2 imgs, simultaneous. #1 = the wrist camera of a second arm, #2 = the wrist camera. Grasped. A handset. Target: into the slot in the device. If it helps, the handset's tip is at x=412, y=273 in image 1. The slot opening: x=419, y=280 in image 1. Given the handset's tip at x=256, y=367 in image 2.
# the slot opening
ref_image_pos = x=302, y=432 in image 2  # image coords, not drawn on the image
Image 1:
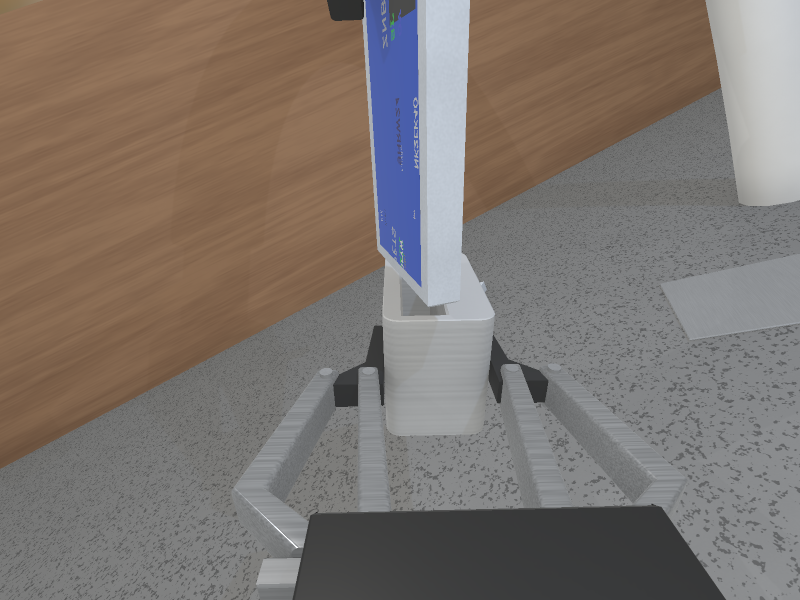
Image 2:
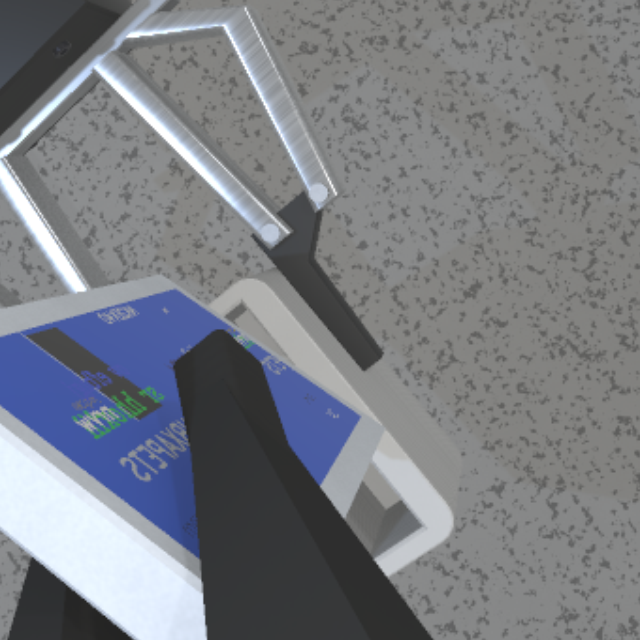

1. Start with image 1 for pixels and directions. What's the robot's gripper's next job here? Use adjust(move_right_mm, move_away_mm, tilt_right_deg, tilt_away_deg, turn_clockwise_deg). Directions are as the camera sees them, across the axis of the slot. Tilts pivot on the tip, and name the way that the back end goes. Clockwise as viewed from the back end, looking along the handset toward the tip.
adjust(3.0, 17.8, 1, 0, 17)
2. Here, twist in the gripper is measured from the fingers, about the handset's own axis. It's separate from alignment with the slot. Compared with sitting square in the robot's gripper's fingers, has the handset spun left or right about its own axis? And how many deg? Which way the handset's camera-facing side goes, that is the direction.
Right, 17.4 deg
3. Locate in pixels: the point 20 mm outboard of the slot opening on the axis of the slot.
x=420, y=234
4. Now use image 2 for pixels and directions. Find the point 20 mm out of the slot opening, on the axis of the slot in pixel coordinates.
x=285, y=453
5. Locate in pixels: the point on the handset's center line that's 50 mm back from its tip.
x=198, y=408
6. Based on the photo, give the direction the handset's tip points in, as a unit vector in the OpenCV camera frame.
[0.38, -0.05, 0.93]
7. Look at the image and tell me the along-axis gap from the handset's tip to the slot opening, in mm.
10 mm
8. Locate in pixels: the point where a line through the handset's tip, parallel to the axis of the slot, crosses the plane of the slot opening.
x=266, y=360
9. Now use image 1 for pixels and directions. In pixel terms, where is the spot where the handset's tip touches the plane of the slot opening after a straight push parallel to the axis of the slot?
x=412, y=297
